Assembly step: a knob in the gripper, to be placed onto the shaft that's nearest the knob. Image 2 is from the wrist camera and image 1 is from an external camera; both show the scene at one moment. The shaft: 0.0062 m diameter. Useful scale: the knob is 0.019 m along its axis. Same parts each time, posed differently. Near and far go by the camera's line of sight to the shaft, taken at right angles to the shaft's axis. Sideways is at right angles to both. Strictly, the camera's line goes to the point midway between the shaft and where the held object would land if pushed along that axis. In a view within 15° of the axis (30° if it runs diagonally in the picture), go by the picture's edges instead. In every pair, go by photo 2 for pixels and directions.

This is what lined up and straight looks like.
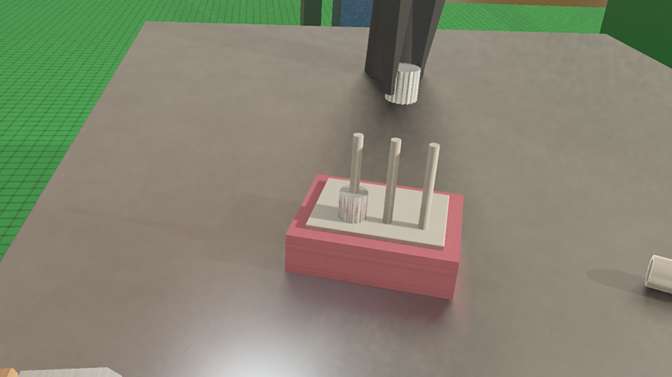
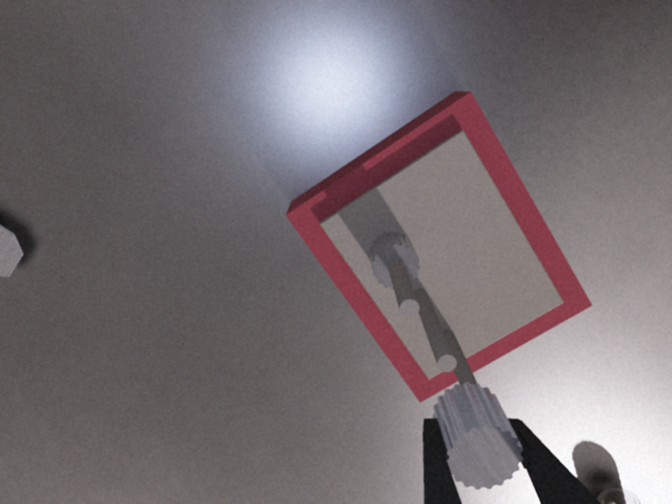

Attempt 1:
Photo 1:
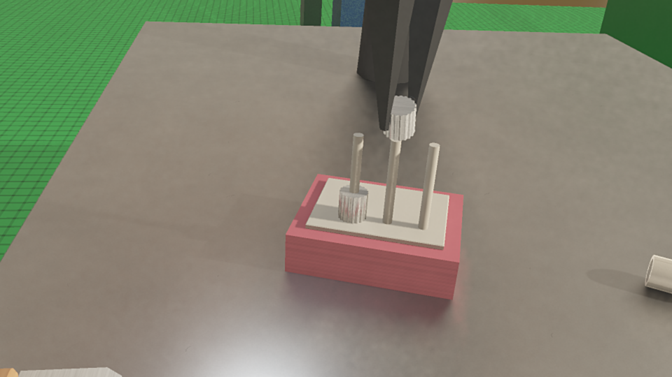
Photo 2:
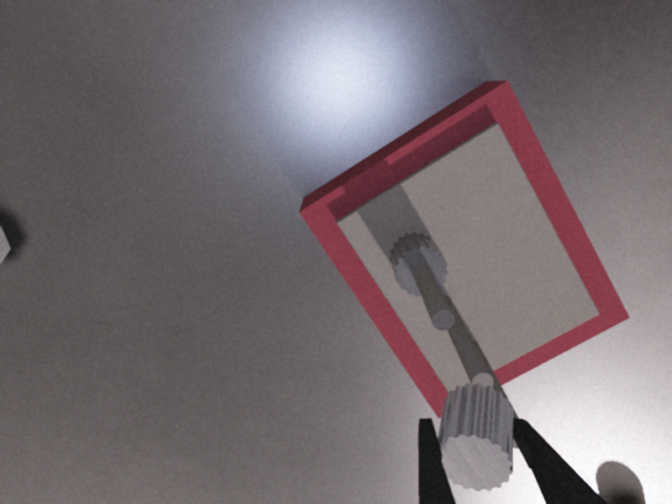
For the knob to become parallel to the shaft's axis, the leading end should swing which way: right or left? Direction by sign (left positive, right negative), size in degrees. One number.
+19
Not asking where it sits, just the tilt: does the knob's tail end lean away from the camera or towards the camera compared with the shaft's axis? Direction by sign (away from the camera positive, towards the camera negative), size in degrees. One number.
+1

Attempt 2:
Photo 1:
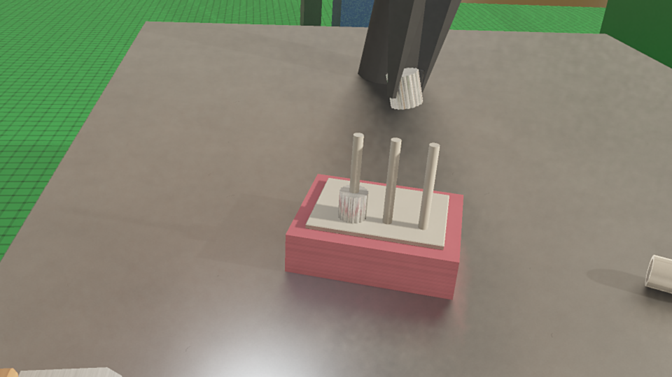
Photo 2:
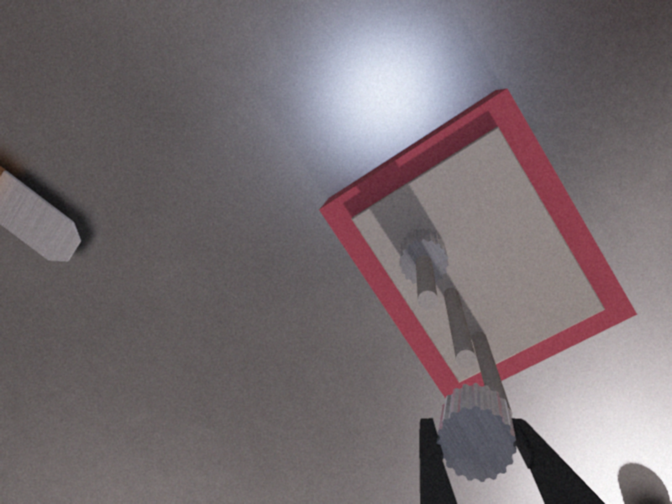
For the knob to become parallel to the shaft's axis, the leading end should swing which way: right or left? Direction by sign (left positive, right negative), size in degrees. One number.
+4
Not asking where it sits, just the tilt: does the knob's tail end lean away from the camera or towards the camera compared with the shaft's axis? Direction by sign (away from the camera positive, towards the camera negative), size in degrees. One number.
-14

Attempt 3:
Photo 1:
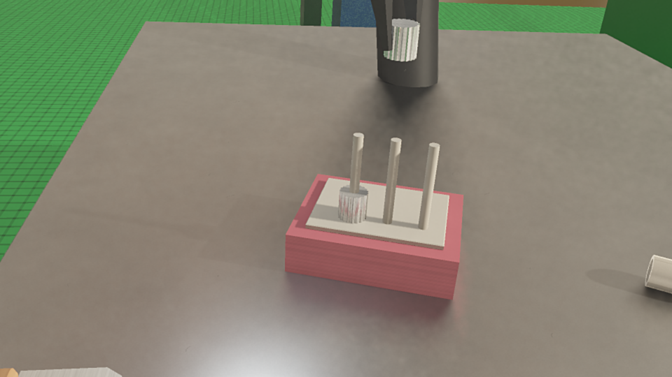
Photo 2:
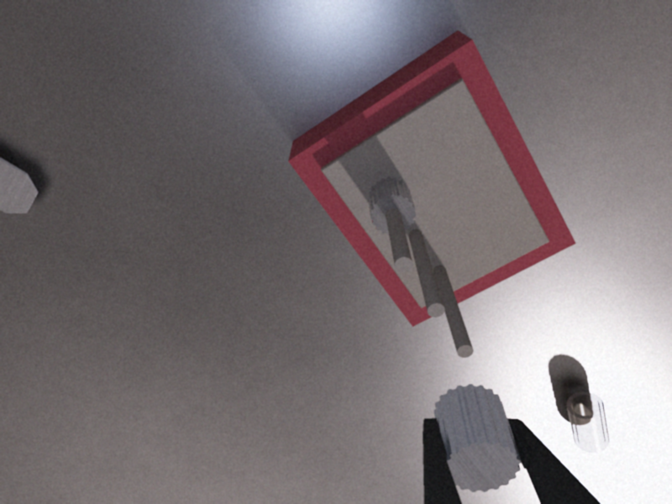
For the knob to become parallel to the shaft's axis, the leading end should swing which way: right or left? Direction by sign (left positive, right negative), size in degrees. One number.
+2
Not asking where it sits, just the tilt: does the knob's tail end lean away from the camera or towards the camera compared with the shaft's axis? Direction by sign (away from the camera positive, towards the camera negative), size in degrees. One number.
0

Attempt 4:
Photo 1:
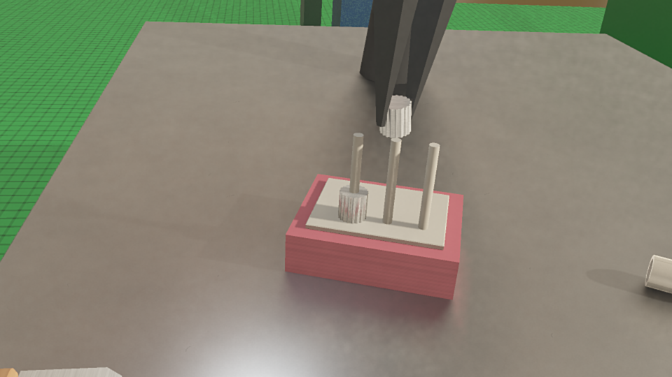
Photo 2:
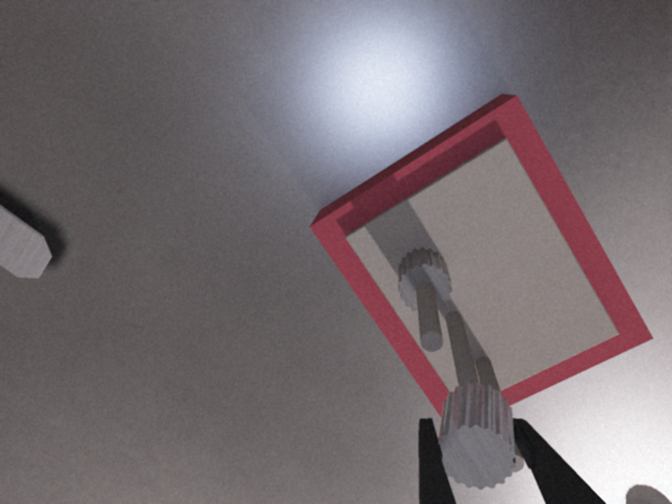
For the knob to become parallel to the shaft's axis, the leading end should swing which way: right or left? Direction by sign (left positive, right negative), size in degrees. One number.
+9
